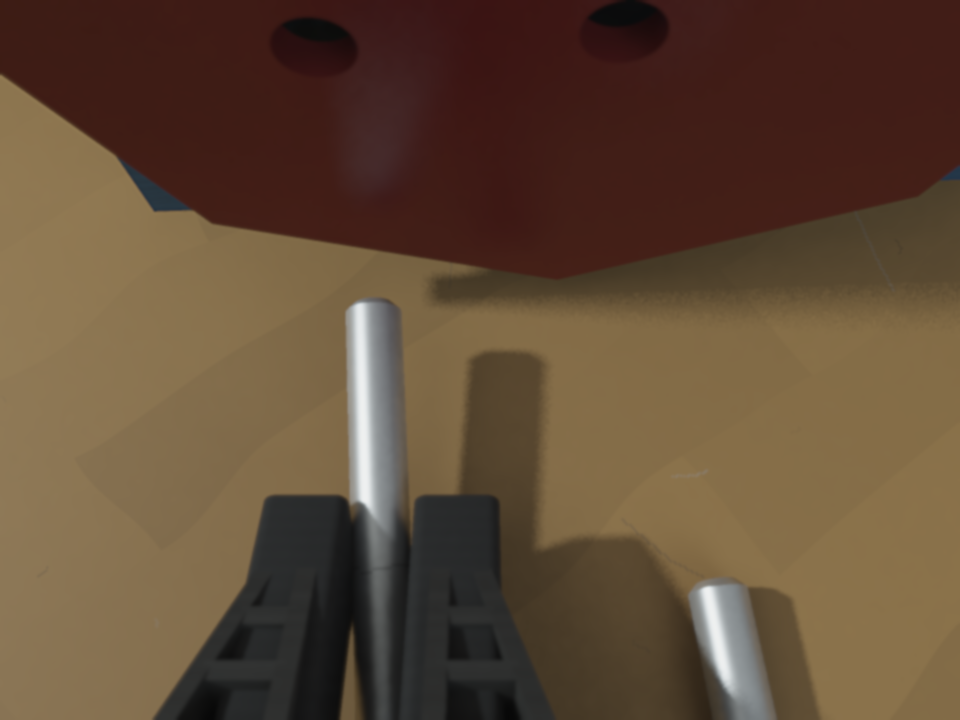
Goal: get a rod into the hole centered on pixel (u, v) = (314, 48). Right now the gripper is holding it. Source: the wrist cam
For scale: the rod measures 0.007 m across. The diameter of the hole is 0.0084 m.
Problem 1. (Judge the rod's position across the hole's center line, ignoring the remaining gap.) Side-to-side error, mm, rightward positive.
8 mm
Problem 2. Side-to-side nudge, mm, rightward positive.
-8 mm
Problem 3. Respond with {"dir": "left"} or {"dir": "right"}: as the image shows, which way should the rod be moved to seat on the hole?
{"dir": "left"}
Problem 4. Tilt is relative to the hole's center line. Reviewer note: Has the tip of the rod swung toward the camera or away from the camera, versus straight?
The tip has swung 6° toward the camera.
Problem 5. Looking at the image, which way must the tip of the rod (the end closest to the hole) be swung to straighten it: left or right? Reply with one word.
right
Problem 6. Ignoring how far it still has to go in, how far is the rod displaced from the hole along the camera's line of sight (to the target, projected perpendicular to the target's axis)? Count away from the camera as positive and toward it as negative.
+37 mm
